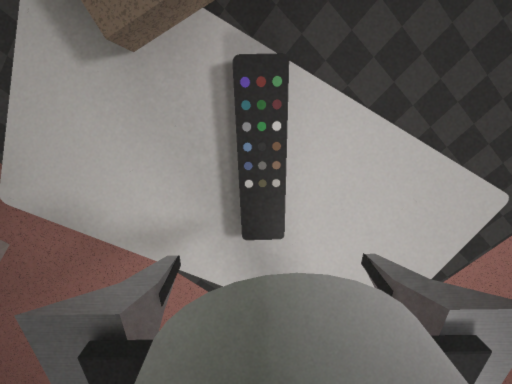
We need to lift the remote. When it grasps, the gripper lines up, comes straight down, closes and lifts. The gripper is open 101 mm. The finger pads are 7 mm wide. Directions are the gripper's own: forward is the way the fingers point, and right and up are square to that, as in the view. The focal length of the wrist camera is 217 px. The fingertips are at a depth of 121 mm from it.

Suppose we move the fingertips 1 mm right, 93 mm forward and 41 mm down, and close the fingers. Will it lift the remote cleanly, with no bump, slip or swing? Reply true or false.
true

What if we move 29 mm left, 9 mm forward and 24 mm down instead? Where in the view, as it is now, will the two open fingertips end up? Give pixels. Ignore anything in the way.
[144, 282] and [303, 280]

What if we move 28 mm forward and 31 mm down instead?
[197, 270] and [336, 268]
